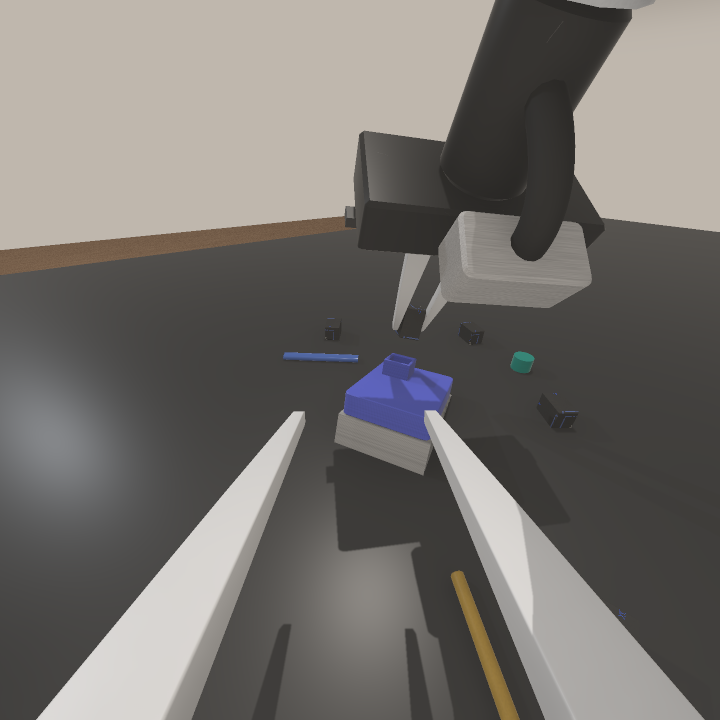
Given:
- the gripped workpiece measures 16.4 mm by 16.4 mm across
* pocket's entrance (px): (400, 358)

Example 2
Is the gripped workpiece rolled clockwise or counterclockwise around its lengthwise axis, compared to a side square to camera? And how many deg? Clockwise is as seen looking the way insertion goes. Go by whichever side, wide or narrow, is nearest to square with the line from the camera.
counterclockwise, 19 degrees
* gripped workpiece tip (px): (406, 336)

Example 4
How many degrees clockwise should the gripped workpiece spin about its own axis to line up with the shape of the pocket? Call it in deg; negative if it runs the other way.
31

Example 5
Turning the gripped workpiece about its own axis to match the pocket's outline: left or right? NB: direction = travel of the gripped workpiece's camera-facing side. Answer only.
left
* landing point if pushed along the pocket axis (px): (402, 356)
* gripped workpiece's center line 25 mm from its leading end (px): (414, 307)
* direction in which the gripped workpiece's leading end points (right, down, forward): [-0.20, 0.91, 0.36]
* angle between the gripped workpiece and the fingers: 39 degrees

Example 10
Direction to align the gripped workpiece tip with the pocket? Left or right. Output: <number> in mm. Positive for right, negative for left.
-1.2
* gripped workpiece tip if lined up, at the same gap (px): (404, 337)

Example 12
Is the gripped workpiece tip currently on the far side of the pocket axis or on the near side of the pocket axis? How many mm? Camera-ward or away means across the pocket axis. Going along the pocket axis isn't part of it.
Unclear from this view: somewhere between 3.0 mm to the far side and 15.0 mm to the far side. A closer look or another angle would help.
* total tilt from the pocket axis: 5 degrees
